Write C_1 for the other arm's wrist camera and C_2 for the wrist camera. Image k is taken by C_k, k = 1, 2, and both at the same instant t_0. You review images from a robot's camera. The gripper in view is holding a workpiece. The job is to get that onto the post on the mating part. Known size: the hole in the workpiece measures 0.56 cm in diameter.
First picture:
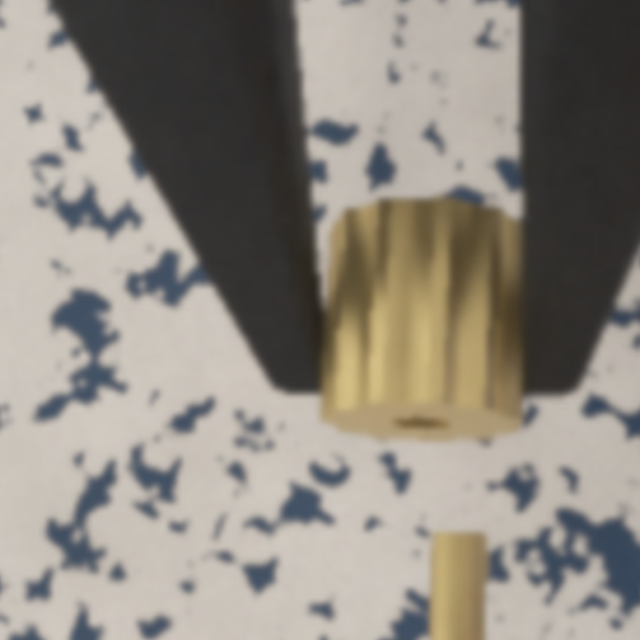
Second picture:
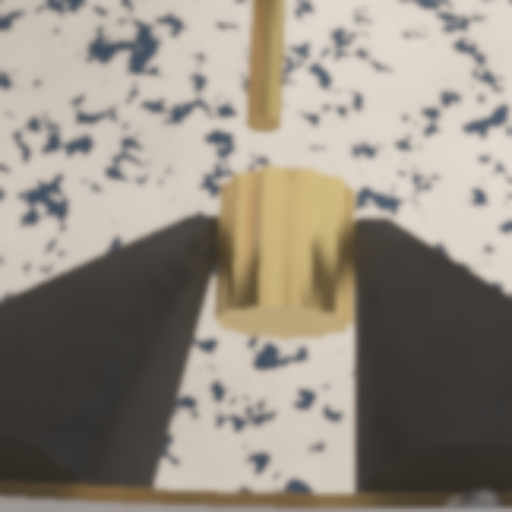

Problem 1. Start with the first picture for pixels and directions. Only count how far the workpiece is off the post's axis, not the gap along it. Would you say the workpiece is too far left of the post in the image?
Yes
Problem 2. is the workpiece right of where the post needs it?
no
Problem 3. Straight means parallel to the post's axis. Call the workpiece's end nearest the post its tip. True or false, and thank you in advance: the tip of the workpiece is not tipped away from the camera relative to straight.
True
